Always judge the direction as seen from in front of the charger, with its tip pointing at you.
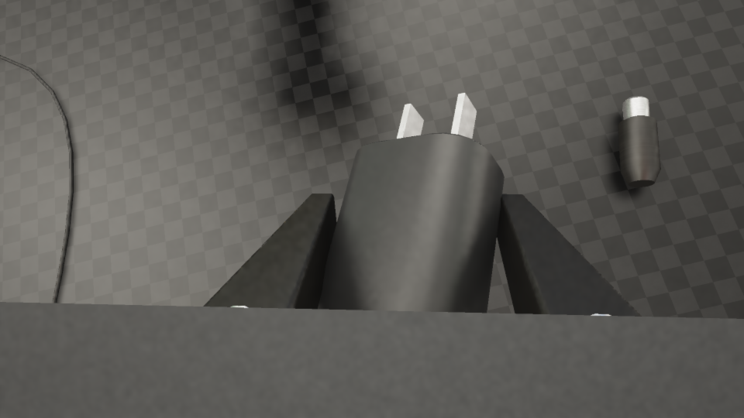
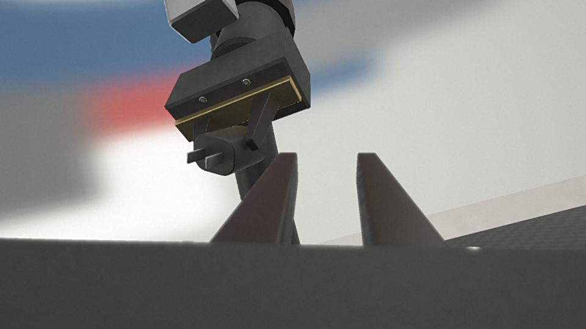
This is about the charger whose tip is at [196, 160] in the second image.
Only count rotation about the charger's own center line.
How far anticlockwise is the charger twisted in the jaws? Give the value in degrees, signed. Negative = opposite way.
-28
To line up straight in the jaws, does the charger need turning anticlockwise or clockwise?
anticlockwise
